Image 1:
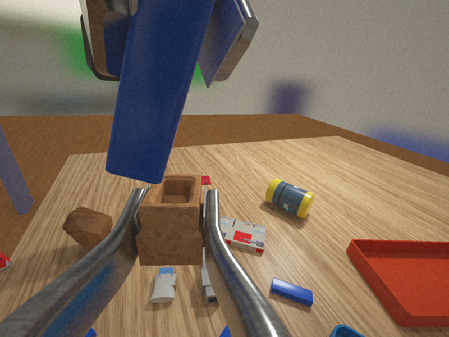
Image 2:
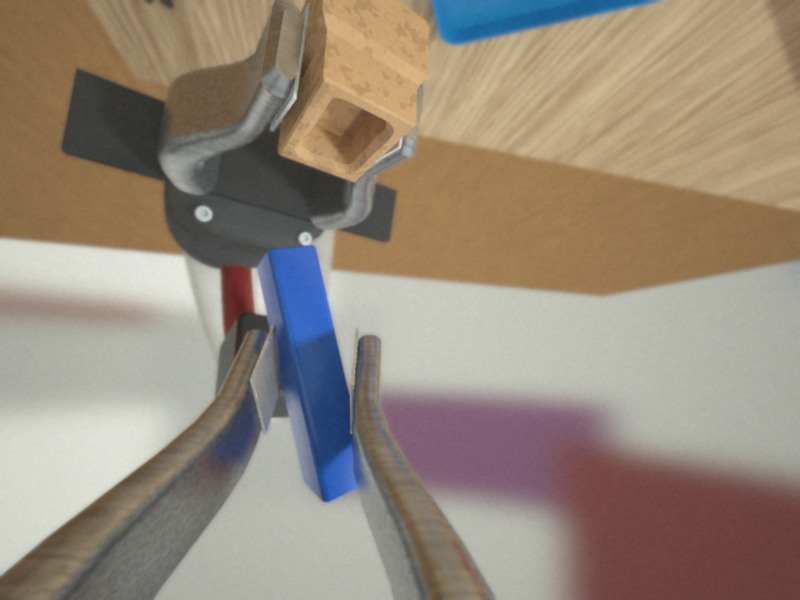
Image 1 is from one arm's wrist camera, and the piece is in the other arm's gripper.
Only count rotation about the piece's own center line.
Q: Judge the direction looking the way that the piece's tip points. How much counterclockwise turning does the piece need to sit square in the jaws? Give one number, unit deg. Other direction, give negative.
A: 26.4

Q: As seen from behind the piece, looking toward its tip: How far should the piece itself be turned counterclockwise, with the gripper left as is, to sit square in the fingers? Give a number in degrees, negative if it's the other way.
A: 26.4

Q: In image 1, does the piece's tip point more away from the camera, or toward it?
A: away
